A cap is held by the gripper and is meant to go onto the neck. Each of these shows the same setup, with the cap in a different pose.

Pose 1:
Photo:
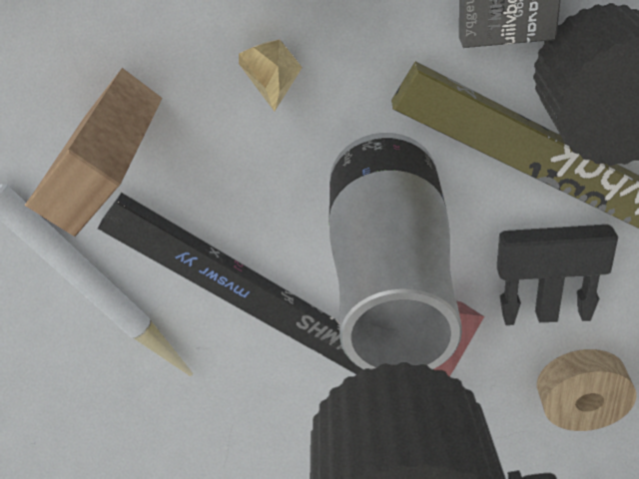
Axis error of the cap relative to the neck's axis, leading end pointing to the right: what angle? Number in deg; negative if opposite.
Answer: -2.6
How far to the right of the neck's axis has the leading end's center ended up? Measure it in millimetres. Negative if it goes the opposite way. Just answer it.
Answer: -3
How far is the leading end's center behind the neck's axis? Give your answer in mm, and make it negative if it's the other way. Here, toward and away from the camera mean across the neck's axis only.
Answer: -2
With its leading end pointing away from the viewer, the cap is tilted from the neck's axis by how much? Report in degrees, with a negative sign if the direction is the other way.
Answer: 11.4
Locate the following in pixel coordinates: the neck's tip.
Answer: (400, 337)

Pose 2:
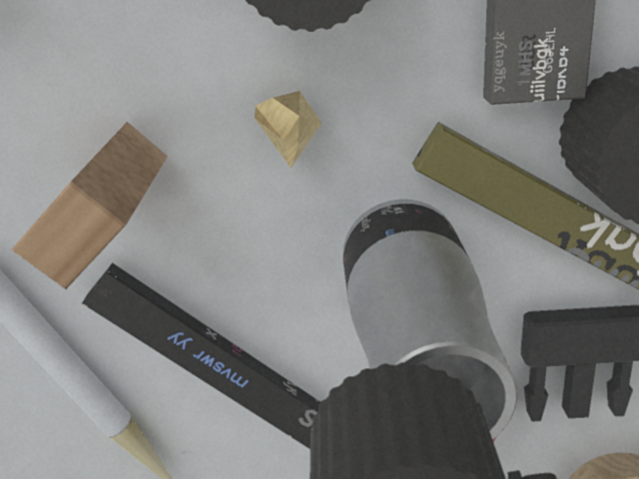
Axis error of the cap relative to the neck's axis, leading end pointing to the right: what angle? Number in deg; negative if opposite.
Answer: 1.5
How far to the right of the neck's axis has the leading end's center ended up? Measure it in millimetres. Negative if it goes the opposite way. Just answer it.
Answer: -12
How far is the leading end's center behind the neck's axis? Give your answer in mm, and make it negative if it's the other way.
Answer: 2
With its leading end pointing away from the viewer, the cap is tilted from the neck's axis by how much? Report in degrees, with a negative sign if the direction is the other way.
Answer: 0.0
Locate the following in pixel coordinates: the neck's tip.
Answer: (447, 403)

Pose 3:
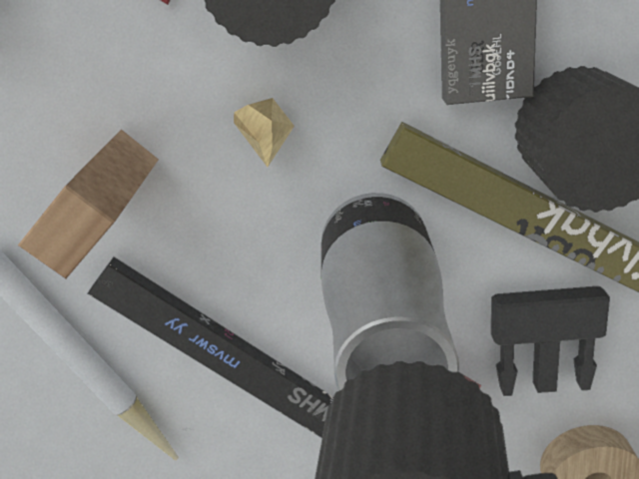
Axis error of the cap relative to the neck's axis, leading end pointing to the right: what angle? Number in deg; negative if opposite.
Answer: 8.4
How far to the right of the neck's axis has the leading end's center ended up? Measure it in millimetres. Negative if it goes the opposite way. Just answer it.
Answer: 1
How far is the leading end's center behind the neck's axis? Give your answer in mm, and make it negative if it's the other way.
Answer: -2
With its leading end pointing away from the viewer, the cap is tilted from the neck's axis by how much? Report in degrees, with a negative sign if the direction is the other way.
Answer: -1.9
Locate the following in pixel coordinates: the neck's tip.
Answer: (396, 372)

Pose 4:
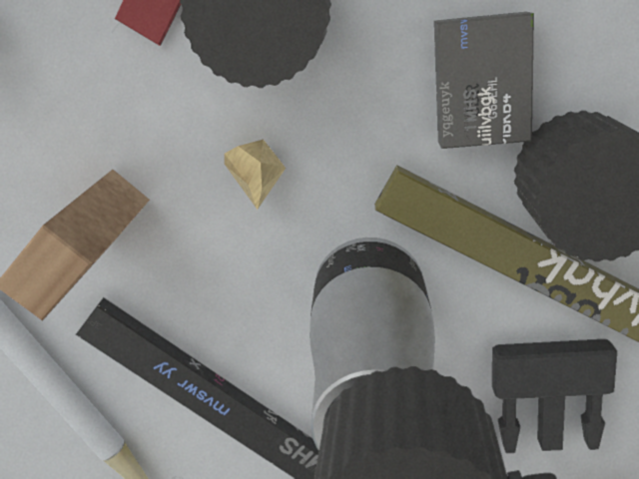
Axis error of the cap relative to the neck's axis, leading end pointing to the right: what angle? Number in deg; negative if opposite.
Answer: 2.6
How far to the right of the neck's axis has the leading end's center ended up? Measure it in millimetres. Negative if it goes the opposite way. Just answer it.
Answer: 7
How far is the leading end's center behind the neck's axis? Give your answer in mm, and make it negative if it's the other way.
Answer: -3
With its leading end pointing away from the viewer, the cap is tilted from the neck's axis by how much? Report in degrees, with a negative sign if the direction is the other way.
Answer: 4.5
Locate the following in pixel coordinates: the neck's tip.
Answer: (377, 428)

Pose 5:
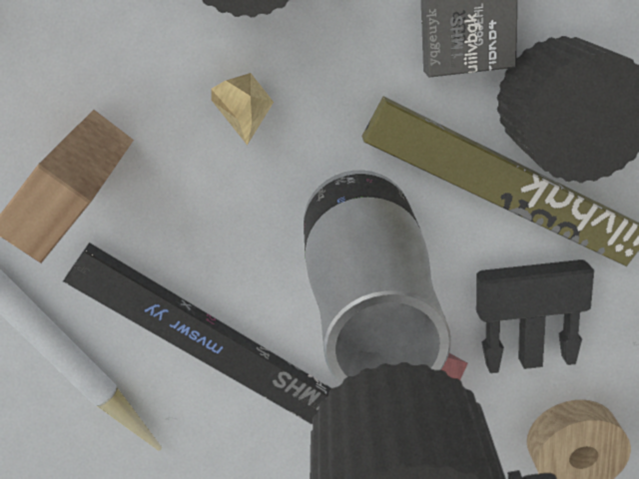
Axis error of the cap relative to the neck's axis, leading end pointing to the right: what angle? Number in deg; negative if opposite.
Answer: 2.4
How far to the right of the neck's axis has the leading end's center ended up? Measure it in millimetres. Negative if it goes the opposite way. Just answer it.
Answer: -2
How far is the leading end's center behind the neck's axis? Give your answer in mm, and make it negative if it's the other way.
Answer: 7
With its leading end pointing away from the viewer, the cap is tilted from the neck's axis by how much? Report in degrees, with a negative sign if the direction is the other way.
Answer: 1.2
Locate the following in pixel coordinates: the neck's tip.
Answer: (387, 347)

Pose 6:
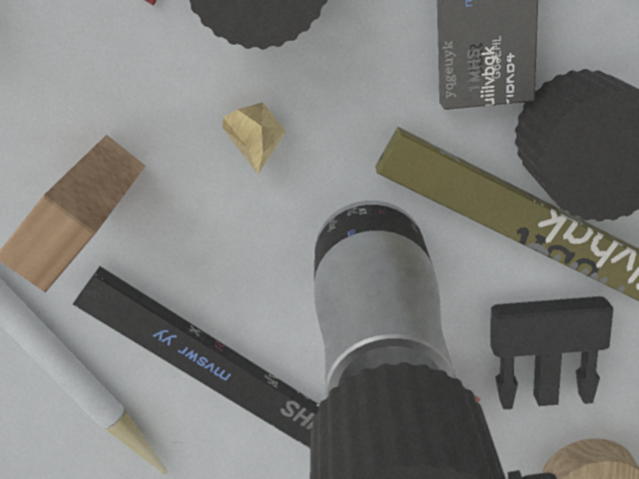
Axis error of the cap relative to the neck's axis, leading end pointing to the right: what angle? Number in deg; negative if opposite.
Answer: 0.0
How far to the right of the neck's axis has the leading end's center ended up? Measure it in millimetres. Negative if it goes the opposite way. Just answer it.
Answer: 0
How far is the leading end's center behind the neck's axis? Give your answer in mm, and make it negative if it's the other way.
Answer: 0
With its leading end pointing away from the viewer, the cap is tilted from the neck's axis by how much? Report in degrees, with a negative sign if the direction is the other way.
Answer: 0.0
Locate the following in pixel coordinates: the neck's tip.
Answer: (391, 391)

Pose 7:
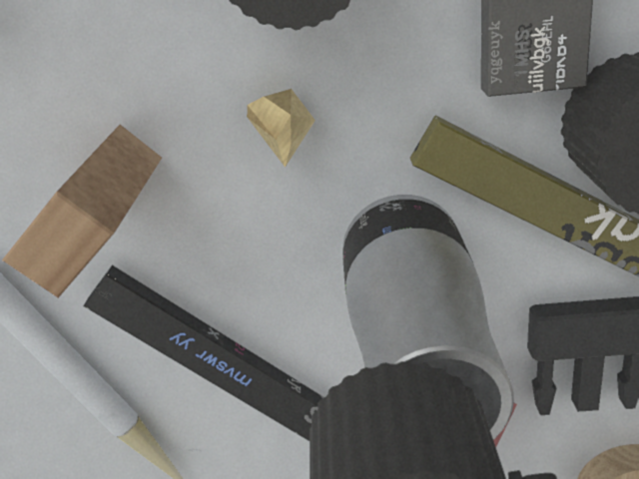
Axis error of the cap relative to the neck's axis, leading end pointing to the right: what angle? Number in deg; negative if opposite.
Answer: -0.1
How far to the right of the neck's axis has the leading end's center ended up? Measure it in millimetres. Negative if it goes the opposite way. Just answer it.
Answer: -11
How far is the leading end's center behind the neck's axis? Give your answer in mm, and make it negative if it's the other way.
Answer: 3
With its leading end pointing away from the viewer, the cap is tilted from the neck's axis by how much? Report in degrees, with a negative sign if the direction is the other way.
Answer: -1.9
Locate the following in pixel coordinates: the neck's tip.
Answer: (441, 407)

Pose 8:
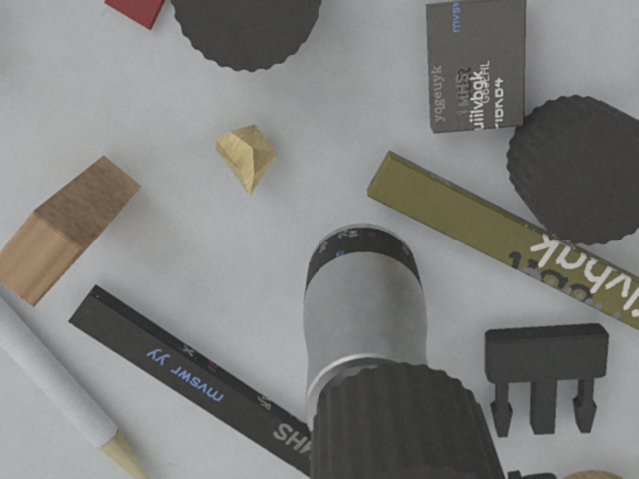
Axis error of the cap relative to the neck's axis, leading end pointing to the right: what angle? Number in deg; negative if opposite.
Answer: -1.7
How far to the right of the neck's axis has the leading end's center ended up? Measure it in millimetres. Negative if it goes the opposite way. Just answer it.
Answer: 6
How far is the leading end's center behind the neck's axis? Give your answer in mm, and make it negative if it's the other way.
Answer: -3
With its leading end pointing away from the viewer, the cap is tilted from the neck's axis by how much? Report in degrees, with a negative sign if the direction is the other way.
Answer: -2.7
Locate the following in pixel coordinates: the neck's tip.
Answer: (370, 412)
